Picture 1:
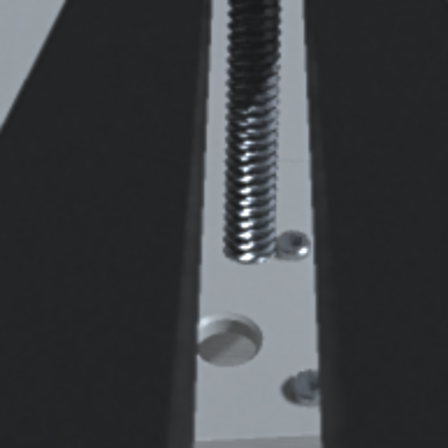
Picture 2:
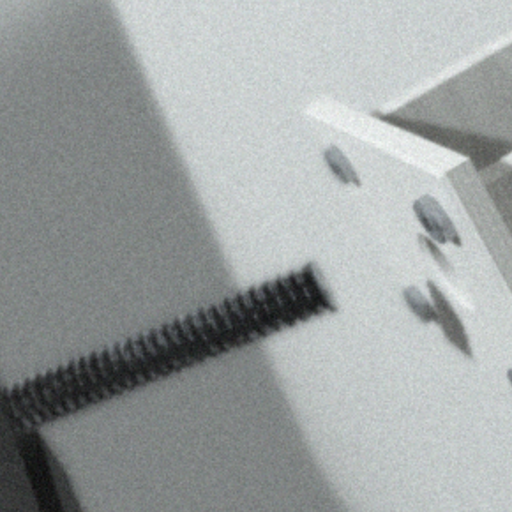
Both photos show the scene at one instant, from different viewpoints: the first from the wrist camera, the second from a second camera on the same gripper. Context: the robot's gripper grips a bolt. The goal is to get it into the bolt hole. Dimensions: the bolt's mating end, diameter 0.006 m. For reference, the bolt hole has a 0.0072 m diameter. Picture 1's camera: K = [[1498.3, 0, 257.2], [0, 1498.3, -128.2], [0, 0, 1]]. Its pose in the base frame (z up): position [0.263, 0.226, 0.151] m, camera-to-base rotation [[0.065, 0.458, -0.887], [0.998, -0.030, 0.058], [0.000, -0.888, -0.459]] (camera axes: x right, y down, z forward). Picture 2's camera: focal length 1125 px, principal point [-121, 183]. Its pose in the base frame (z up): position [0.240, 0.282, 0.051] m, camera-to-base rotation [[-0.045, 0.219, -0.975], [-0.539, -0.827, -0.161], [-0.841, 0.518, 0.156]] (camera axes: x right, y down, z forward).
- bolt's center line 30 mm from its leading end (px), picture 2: [51, 394]
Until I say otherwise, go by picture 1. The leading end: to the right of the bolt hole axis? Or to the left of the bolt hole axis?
right
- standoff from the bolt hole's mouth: 9.2 mm
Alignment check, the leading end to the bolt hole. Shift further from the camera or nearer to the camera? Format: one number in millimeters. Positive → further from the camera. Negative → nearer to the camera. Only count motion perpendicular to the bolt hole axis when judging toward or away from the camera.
-3.7
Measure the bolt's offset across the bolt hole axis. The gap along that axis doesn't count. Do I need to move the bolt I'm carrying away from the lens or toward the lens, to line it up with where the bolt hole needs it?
I need to move it toward the lens.
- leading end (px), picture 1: [249, 253]
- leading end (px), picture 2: [327, 284]
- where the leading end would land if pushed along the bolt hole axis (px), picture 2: [414, 236]
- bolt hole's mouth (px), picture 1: [225, 339]
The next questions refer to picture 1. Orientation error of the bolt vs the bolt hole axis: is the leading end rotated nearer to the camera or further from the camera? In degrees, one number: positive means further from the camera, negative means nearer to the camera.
-14
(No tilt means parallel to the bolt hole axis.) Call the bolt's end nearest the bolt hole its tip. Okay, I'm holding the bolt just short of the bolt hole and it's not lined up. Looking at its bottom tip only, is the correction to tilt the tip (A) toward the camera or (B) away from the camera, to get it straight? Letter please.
B
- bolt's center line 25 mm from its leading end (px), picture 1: [253, 41]
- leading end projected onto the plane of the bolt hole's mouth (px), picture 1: [249, 314]
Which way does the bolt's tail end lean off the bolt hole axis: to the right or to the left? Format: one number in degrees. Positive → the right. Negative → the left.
1
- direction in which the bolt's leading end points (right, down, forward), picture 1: [-0.02, 0.97, 0.23]
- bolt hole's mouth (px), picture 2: [445, 271]
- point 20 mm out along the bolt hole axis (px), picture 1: [224, 198]
